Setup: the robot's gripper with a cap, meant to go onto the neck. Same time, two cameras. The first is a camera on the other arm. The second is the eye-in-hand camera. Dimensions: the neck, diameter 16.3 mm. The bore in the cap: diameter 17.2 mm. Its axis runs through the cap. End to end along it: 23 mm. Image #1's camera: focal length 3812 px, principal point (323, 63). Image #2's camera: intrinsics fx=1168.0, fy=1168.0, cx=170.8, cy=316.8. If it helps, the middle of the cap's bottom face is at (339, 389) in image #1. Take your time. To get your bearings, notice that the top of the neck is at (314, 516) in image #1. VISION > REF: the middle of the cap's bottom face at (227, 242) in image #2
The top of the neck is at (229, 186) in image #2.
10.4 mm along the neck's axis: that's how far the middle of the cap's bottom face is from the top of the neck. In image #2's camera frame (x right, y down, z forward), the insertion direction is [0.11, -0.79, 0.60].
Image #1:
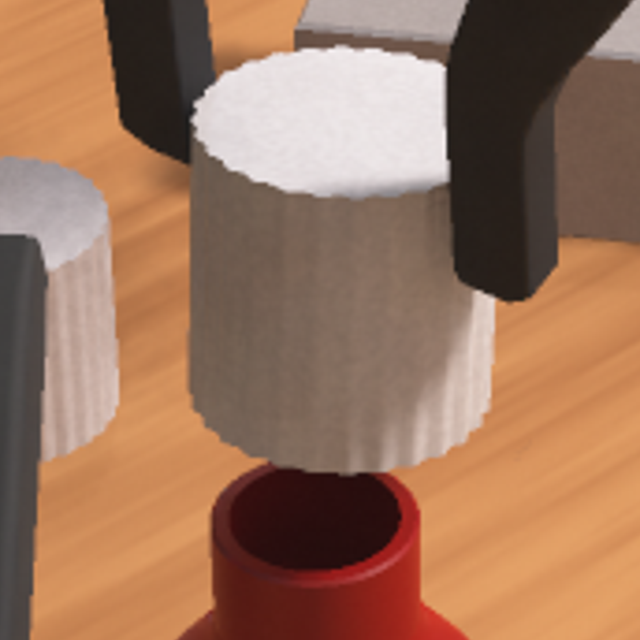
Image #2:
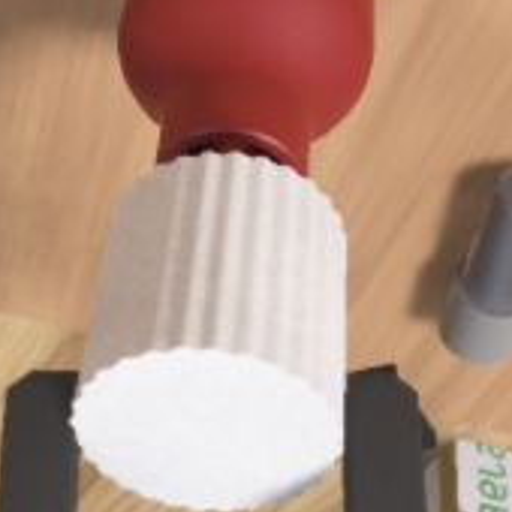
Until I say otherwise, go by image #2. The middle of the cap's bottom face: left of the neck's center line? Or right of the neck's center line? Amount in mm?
Right, 0.4 mm
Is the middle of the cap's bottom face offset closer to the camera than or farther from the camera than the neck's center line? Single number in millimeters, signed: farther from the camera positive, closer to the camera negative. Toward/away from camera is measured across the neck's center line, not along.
-3.0
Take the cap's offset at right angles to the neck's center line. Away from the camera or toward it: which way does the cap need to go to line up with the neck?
away
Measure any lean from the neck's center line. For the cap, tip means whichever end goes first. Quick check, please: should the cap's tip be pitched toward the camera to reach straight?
Yes
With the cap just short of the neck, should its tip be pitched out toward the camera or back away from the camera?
Out toward the camera
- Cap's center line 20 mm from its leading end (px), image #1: (347, 161)
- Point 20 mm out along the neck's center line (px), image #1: (308, 304)
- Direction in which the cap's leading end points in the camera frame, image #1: [-0.03, 0.88, 0.47]
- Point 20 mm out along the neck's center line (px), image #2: (212, 339)
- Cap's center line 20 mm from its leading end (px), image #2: (209, 404)
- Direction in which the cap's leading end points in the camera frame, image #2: [0.11, -0.74, 0.66]
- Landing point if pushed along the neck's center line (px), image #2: (235, 166)
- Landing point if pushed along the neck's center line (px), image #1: (342, 497)
